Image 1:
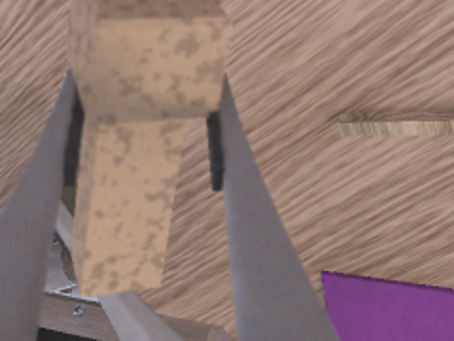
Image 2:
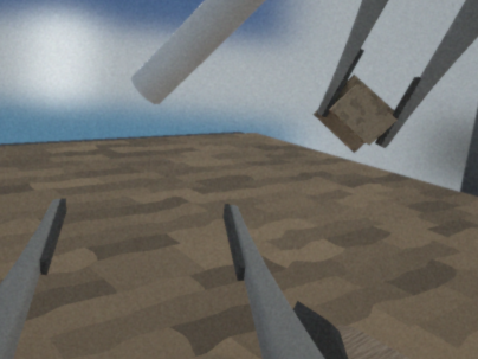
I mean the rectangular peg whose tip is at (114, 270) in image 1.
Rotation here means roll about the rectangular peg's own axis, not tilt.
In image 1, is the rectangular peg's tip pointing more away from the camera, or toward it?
away
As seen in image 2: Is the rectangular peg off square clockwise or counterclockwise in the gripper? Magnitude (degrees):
clockwise, 16 degrees
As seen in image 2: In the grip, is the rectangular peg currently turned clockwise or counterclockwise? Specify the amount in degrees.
clockwise, 16 degrees
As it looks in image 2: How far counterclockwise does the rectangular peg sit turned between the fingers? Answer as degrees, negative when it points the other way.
-16
